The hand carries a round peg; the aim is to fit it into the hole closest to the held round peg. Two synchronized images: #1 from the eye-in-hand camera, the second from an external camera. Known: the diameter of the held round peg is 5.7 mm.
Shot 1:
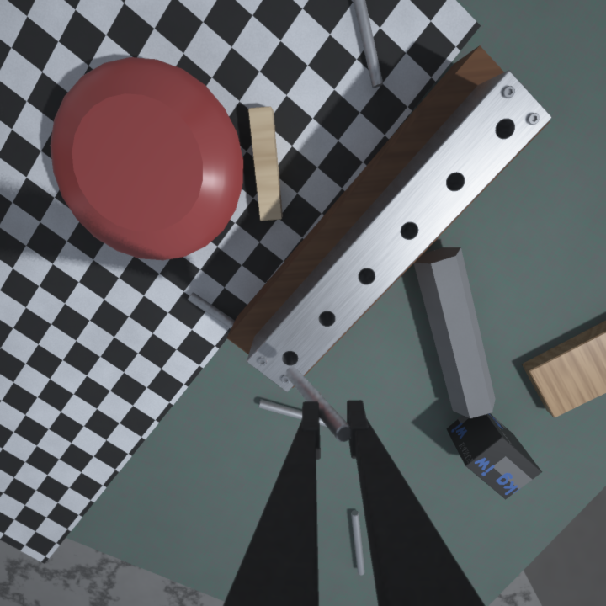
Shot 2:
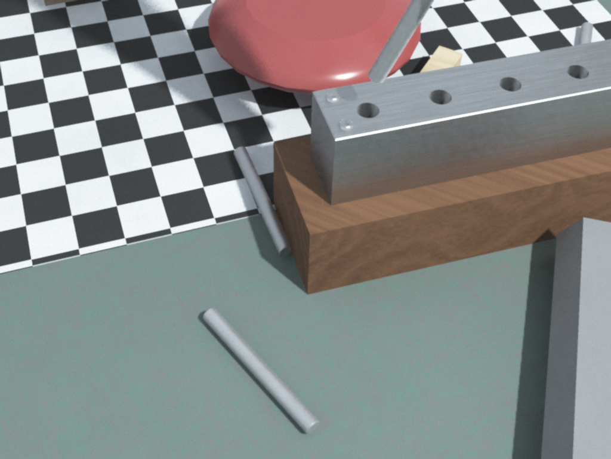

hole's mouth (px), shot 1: [290, 358]
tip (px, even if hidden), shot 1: [291, 372]
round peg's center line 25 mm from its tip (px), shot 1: [310, 393]
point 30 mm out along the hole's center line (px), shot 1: [286, 391]
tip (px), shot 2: [375, 77]
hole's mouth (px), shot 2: [367, 110]
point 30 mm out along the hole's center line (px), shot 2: [375, 36]
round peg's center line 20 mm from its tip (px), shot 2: [403, 32]
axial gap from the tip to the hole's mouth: 14 mm
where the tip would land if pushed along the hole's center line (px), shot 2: [371, 111]
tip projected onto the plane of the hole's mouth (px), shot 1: [293, 358]
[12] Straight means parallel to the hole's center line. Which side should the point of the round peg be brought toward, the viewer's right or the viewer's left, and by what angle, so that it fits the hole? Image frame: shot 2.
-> The viewer's right, 20°
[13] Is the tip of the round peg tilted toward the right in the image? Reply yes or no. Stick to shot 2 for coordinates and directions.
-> no
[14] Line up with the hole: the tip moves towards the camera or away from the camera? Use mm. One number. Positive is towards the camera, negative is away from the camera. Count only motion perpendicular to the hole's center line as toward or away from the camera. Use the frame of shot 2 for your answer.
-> -1
